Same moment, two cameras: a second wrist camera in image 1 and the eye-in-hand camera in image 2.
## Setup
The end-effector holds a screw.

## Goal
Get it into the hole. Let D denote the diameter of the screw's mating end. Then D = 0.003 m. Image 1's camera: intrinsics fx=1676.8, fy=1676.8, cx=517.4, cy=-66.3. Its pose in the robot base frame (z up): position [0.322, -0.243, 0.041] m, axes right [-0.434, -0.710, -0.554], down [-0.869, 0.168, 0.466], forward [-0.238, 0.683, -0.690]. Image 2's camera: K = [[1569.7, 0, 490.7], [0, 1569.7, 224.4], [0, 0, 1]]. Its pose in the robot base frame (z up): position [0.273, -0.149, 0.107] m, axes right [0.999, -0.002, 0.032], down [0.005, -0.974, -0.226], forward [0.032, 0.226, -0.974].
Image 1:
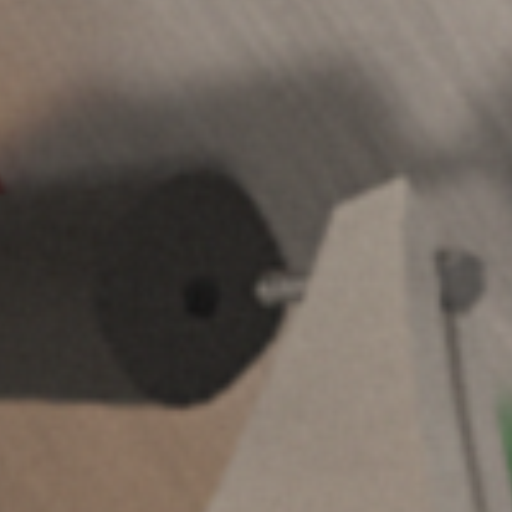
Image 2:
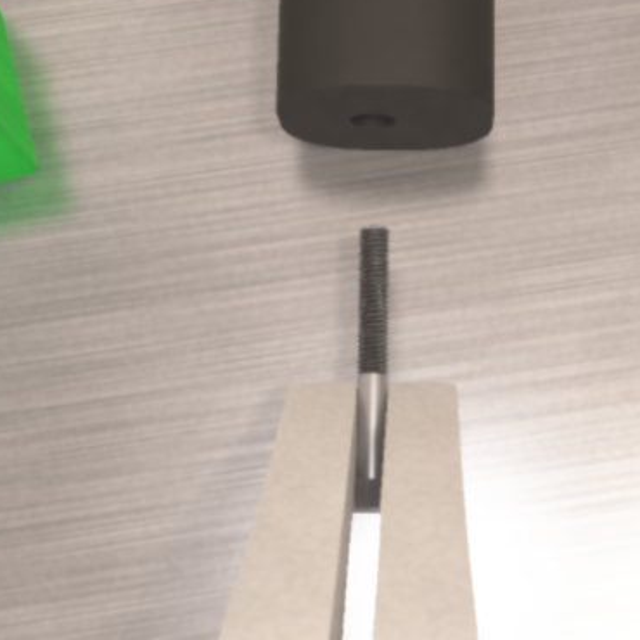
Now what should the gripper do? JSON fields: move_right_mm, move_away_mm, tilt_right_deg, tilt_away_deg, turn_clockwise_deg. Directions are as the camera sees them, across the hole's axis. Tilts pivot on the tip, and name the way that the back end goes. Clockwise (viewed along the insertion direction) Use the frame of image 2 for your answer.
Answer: {"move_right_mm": -0.3, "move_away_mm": -0.5, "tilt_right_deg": 0, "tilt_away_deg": 0, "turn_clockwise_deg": 0}
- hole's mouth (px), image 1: (202,296)
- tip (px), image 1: (270,288)
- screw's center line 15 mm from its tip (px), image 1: (376,284)
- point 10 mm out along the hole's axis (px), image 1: (265,294)
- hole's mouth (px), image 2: (372,120)
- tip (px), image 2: (374,229)
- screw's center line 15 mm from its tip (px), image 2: (372,388)
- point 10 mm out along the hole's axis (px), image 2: (371,222)
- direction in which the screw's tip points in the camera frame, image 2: [-0.01, -0.97, 0.23]
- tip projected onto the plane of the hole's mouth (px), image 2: (376,122)
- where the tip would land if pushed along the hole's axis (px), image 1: (204,291)
